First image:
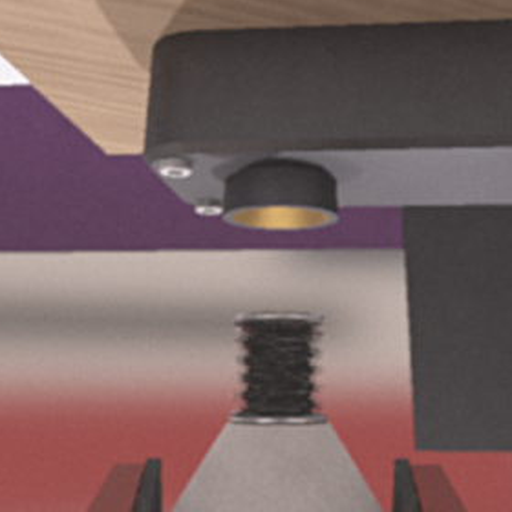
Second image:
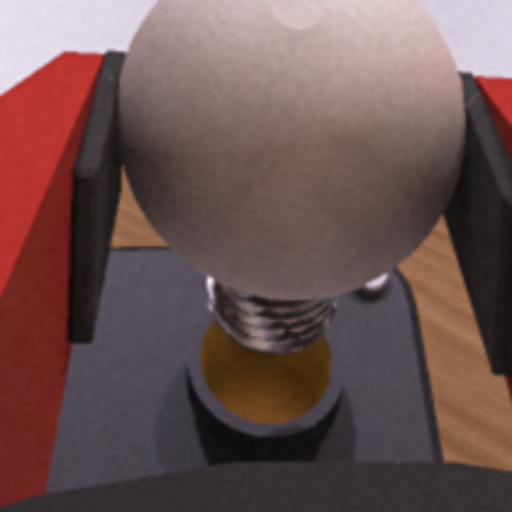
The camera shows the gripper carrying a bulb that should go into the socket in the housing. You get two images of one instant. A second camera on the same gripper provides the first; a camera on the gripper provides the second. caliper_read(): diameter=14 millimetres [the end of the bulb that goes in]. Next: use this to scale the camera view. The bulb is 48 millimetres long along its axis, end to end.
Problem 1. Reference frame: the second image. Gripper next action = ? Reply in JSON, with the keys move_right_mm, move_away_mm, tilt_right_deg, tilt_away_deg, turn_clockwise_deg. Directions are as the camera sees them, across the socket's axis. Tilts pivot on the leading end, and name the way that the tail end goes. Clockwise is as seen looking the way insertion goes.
{"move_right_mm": 0.0, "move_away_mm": 0.2, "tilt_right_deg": 0, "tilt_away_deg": 0, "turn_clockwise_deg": 0}
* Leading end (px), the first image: (279, 315)
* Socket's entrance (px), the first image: (280, 218)
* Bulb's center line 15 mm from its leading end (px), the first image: (278, 430)
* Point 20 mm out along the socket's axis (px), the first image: (278, 358)
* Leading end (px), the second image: (271, 295)
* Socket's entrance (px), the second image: (265, 358)
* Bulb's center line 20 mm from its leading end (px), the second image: (281, 191)
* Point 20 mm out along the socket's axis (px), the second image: (274, 265)
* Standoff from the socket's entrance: 14.2 mm
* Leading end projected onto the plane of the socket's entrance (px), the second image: (265, 360)
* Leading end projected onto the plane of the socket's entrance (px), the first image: (280, 218)
